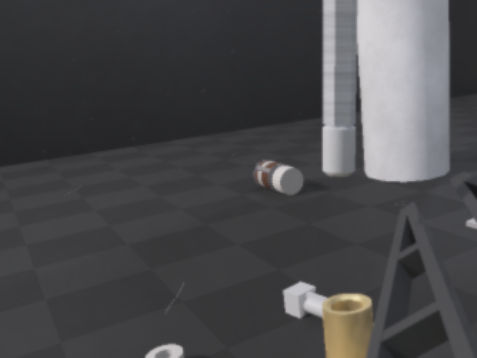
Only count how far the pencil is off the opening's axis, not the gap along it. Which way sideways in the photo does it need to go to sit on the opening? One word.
left

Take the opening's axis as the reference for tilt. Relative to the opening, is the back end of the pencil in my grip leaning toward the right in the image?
Yes

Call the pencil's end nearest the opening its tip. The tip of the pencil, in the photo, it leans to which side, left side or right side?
left

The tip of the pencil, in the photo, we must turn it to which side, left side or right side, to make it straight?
right

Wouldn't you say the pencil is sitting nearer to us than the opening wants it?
No

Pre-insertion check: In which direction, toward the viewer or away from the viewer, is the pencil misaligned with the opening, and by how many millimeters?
Away from the viewer, 2.7 mm

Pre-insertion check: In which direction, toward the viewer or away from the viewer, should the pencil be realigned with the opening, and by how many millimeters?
Toward the viewer, 2.7 mm

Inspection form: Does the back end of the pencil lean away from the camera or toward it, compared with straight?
The back end leans 2.4° toward the camera.
